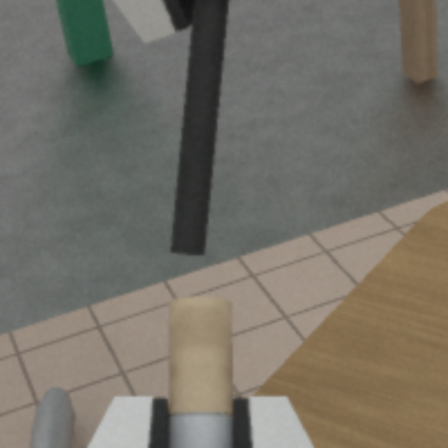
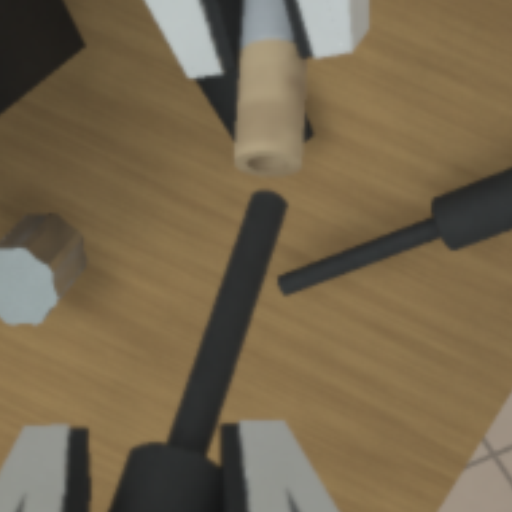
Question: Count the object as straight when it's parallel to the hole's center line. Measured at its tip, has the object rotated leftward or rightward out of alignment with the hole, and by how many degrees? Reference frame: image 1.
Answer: Leftward, 5°
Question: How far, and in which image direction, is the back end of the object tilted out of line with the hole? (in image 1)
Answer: 5° to the right
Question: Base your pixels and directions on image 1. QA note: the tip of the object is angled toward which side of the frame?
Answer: Left
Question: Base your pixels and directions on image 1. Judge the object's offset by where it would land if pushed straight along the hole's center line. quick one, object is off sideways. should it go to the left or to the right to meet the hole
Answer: to the right
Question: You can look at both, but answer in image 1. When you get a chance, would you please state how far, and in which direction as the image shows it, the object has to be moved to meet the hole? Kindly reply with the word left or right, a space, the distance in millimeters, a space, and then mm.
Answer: right 2 mm
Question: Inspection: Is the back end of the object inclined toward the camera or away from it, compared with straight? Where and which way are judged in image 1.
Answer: The back end is inclined 19° toward the camera.
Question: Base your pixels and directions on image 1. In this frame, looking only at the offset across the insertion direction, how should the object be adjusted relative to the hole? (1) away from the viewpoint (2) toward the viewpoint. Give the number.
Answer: 1
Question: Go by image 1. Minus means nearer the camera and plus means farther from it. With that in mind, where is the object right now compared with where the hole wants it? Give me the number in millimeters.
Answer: -3 mm
